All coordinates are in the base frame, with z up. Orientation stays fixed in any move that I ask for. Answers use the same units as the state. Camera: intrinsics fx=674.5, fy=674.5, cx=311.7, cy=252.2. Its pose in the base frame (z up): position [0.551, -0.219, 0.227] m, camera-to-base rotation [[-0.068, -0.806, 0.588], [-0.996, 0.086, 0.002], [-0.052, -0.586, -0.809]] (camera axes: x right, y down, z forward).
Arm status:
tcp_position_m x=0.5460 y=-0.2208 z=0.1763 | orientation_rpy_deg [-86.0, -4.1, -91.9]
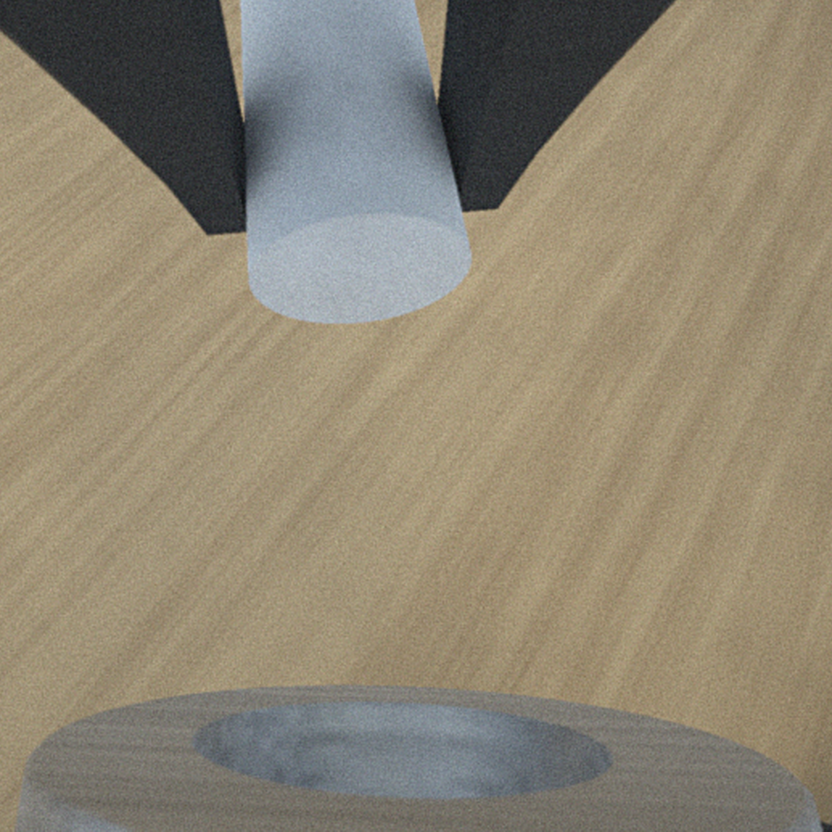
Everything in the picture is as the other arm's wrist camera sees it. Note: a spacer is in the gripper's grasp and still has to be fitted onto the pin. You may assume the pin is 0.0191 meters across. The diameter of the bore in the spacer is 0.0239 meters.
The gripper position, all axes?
x=0.5460 y=-0.2208 z=0.1763
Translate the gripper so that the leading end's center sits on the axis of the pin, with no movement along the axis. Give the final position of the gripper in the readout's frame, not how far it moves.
x=0.5462 y=-0.2222 z=0.1741
